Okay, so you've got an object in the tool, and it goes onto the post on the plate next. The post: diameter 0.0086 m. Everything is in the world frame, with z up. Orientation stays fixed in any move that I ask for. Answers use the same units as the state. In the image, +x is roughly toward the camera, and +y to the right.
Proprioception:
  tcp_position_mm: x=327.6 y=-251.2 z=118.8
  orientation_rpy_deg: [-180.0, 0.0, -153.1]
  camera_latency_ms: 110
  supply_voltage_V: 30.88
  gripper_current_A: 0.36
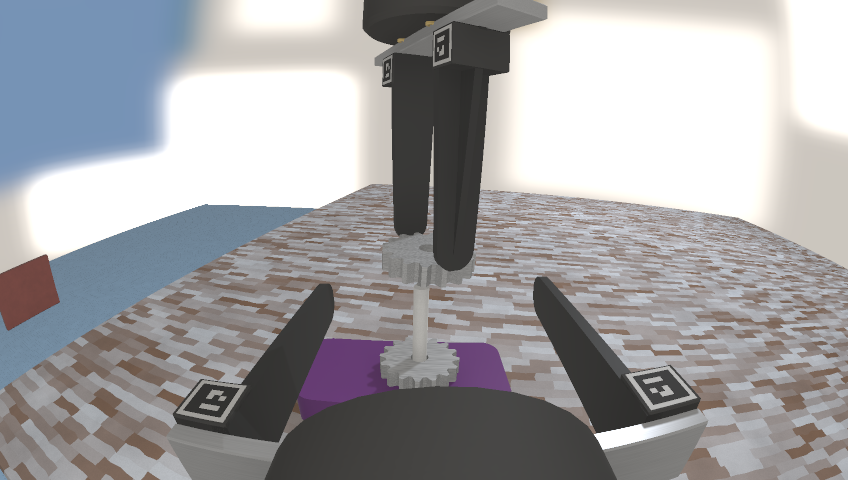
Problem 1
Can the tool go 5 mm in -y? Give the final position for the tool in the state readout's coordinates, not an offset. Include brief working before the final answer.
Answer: Now at x=327.6 y=-251.2 z=118.8
Move by x=0.0 y=-5.0 z=0.0
x: 327.6 + 0.0 = 327.6
y: -251.2 - 5.0 = -256.2
z: 118.8 + 0.0 = 118.8
Answer: x=327.6 y=-256.2 z=118.8
